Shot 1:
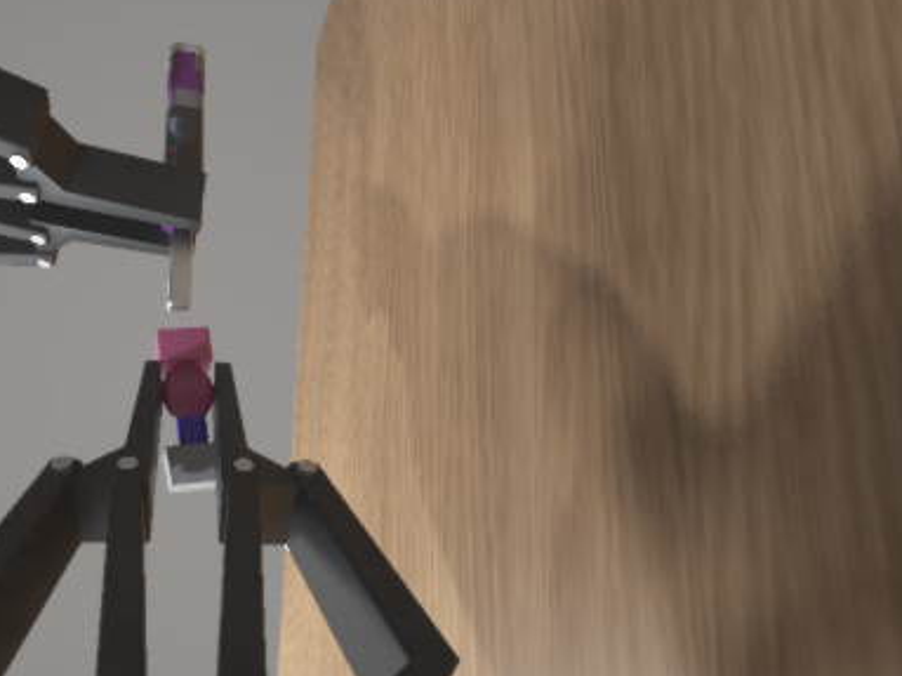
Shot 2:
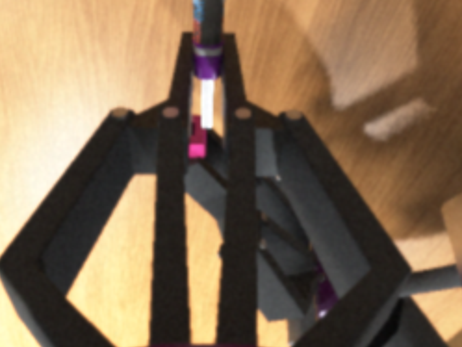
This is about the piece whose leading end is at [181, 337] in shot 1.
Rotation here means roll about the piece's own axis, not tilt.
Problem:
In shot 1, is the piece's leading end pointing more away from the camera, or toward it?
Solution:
away
